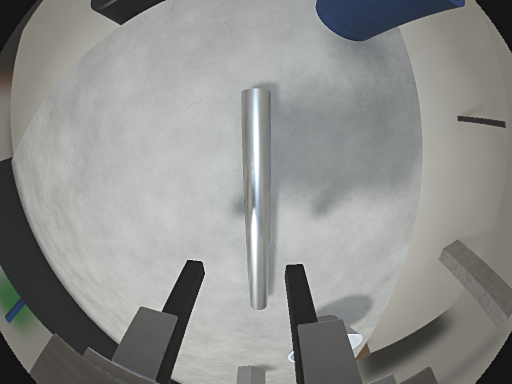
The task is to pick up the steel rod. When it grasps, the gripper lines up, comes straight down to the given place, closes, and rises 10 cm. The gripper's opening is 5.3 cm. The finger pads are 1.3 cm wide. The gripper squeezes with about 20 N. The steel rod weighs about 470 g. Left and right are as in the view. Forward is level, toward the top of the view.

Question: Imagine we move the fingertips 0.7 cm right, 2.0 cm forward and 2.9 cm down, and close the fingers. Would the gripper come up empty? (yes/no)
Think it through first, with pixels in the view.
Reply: Open fingertips: (220, 220) and (291, 222)
Their height above the table: 1.7 cm
Way in: clear.
The fingers overlap it by 0.2 cm from their tips.
They meet a corner or a slope.
That's too steep for friction to hold.
Answer: yes

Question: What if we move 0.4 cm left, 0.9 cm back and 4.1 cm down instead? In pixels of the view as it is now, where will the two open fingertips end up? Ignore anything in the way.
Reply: (214, 242) and (274, 244)

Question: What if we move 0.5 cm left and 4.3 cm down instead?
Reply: (211, 233) and (273, 235)
